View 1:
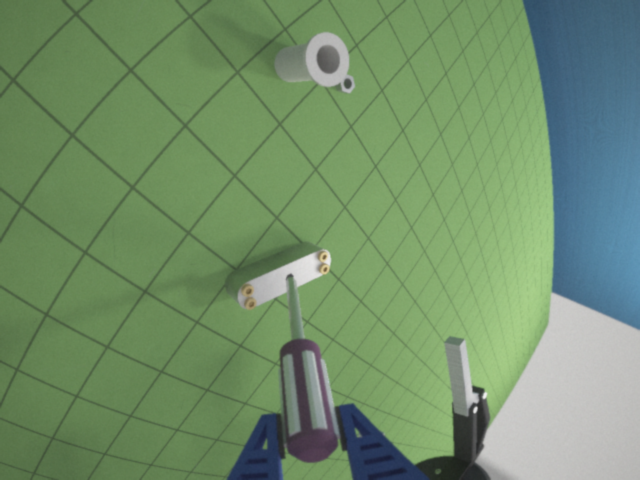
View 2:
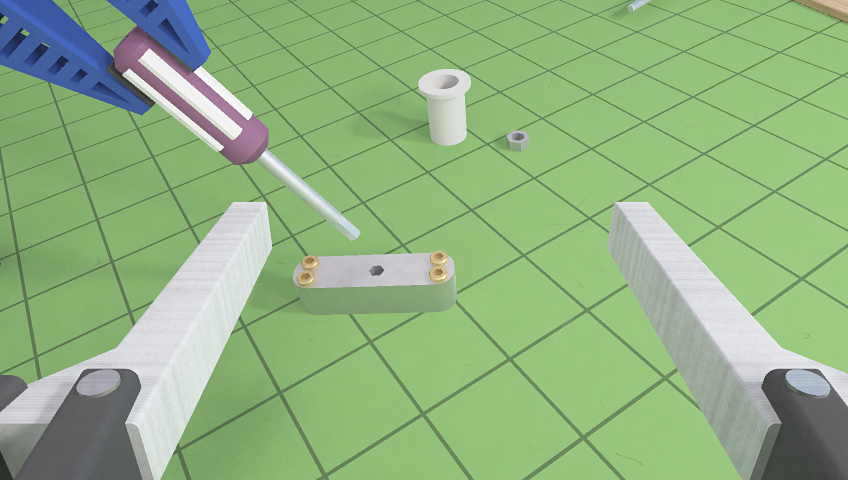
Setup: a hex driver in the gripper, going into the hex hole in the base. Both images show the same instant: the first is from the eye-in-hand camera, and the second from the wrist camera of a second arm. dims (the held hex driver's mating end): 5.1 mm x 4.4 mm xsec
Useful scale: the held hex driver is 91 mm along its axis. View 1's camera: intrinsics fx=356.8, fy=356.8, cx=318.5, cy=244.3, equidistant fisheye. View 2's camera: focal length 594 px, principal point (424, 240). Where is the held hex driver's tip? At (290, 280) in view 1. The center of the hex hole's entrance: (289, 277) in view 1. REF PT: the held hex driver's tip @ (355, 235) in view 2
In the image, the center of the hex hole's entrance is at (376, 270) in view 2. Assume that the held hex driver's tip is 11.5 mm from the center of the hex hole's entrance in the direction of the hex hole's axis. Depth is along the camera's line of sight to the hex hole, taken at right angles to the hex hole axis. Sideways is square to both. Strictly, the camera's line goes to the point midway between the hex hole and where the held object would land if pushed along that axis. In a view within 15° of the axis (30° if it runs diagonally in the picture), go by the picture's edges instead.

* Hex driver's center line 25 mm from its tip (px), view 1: (294, 313)
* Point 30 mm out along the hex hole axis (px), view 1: (326, 302)
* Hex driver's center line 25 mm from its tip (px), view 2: (304, 192)
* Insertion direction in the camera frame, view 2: [0.10, 0.72, 0.69]
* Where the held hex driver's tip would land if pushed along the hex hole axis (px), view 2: (361, 258)
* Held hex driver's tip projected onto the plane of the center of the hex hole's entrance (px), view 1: (277, 272)

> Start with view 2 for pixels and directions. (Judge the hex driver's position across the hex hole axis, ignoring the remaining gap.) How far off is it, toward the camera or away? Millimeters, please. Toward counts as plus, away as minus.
-8 mm

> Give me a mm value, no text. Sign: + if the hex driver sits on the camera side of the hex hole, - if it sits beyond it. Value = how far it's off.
-8

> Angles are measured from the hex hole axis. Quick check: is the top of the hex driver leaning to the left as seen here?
Yes.

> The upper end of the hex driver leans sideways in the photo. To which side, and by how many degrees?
Left, 31°

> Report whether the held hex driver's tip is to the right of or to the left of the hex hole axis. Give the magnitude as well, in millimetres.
4 mm left

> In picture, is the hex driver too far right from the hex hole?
No

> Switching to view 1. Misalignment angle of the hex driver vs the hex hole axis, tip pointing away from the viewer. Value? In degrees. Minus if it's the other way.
19

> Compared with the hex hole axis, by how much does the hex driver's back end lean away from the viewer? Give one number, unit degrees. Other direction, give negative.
-19
